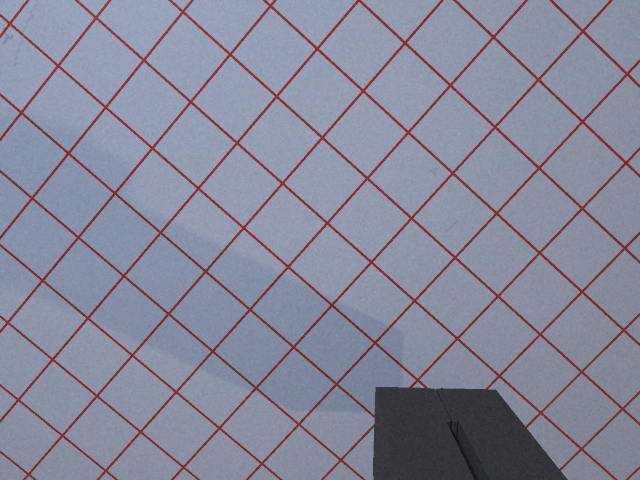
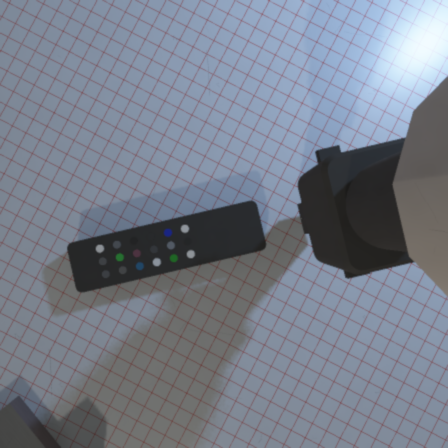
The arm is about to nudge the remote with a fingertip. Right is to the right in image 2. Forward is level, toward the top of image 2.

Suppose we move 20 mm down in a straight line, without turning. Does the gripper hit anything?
Yes.
